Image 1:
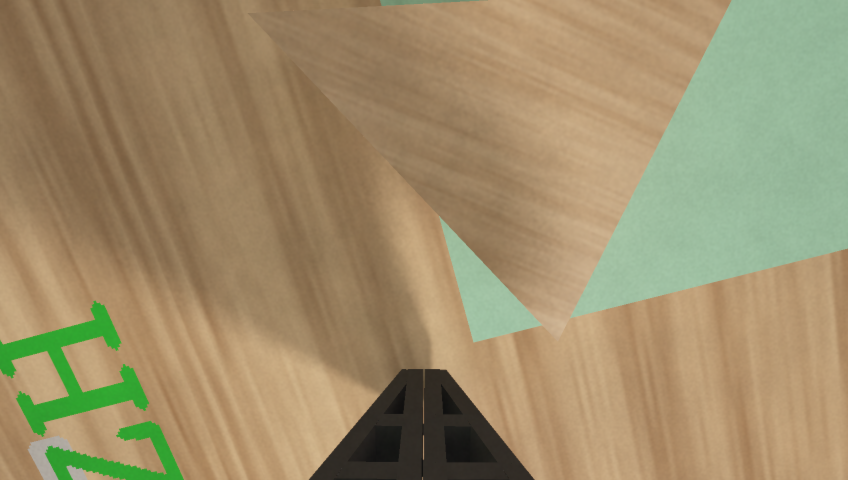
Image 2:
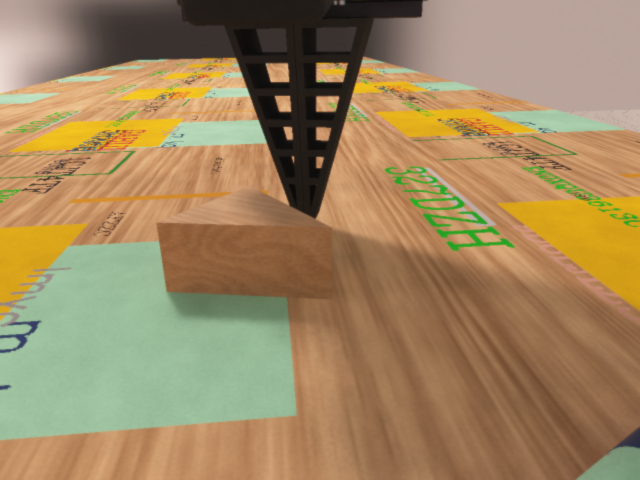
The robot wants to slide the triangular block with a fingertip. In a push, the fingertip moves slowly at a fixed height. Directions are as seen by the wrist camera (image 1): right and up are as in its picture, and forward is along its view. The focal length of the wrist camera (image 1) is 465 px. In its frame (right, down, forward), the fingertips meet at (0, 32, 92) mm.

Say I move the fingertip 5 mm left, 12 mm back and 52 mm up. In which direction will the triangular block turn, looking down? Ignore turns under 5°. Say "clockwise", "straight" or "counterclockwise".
clockwise

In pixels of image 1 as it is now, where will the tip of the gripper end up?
(393, 121)

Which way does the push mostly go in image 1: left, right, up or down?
up
